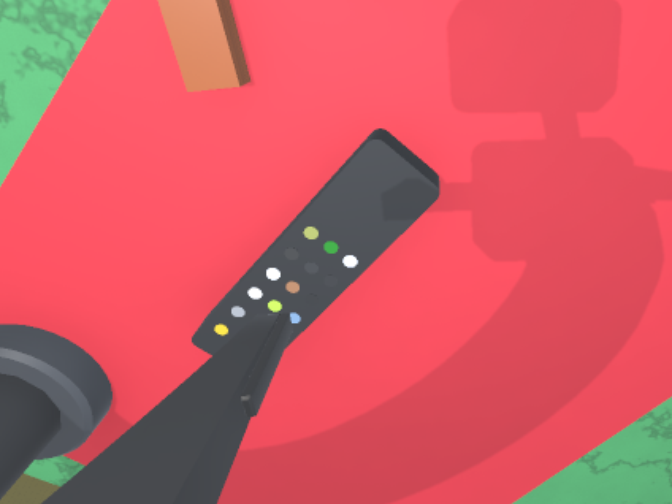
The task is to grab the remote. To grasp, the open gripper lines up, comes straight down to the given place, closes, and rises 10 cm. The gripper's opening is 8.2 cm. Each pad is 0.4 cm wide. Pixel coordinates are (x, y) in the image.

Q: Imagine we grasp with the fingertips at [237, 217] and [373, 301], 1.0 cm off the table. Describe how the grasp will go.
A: It's held firmly, and lifts cleanly.
